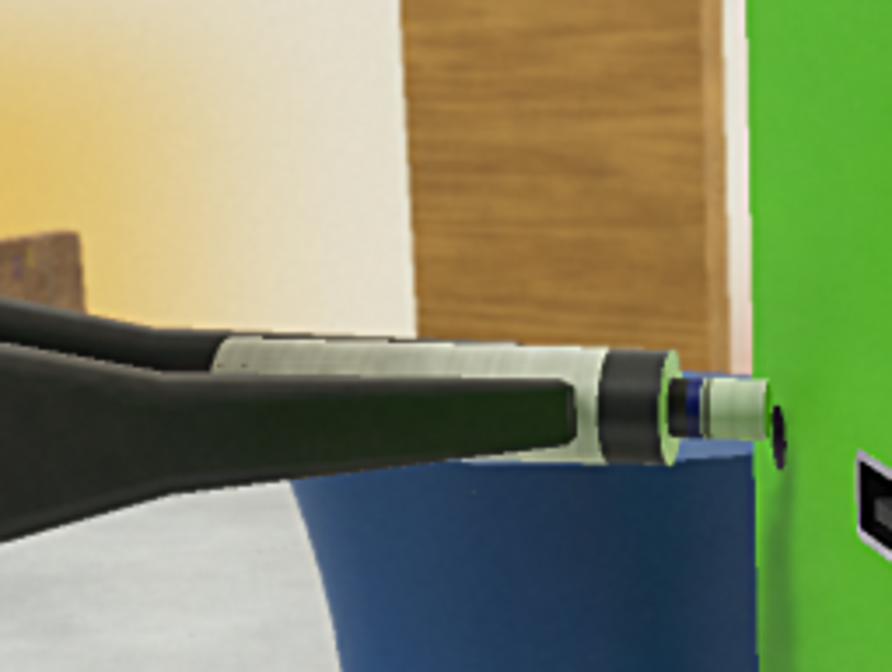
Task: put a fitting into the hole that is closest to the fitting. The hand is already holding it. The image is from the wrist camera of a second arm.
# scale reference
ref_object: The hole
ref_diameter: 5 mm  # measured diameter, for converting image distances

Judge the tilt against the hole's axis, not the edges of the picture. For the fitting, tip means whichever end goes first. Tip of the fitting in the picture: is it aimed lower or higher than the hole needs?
lower
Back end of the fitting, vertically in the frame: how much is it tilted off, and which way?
4°, up
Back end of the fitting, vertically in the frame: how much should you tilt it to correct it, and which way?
4°, down
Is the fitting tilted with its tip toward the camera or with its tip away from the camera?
It's tilted 20° with its tip toward the camera.
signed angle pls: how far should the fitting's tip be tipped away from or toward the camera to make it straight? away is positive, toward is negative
+20°
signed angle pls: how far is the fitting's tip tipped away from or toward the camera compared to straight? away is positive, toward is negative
-20°
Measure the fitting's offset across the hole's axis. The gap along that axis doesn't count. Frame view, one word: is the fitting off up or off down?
up
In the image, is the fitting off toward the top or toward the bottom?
Top
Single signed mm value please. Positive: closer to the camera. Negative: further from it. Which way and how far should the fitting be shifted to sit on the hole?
-4.1
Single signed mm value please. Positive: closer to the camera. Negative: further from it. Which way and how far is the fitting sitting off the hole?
4.1
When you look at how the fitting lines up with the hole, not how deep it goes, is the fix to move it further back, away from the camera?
Yes
